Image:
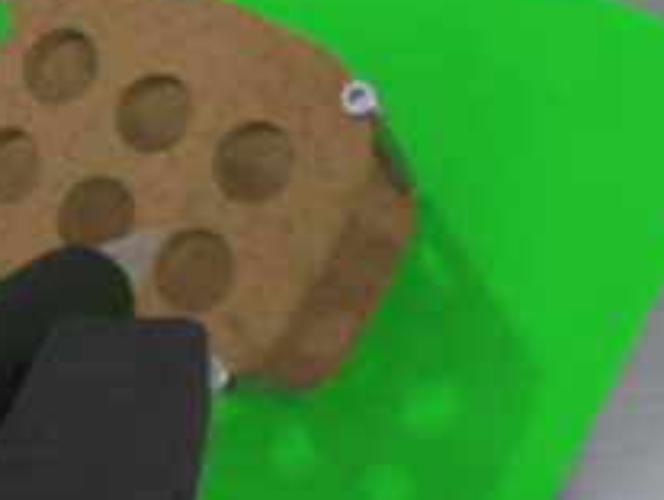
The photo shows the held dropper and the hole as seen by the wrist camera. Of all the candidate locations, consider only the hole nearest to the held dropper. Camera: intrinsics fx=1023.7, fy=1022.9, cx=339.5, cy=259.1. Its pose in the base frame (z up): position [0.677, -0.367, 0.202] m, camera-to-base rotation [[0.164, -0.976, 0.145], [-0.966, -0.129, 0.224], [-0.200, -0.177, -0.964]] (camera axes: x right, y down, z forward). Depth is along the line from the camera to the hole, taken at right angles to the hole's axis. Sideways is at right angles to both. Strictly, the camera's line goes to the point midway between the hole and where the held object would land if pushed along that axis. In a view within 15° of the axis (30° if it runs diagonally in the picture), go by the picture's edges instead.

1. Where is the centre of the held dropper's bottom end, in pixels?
[160, 230]
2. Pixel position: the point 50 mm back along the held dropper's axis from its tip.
[73, 305]
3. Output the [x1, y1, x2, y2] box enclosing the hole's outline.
[153, 227, 235, 312]
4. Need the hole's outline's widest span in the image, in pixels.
87 px
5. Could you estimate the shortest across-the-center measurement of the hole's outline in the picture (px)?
80 px
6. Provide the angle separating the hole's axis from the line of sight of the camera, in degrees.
22 deg
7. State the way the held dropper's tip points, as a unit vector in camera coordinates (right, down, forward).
[-0.02, -0.16, 0.99]
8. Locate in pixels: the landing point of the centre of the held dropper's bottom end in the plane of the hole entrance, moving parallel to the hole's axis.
[195, 249]
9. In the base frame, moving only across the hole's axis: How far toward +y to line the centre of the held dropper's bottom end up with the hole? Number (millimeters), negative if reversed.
-0.4
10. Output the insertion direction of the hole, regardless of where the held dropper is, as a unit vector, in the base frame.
[0.00, 0.00, -1.00]
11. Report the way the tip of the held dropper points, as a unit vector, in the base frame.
[0.30, 0.26, -0.92]
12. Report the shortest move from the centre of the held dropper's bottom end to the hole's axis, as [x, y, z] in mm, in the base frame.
[-3.1, -0.4, 0.0]
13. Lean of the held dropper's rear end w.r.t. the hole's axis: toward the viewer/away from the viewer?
Toward
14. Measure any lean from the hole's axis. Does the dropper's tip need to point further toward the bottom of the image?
Yes
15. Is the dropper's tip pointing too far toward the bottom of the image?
No
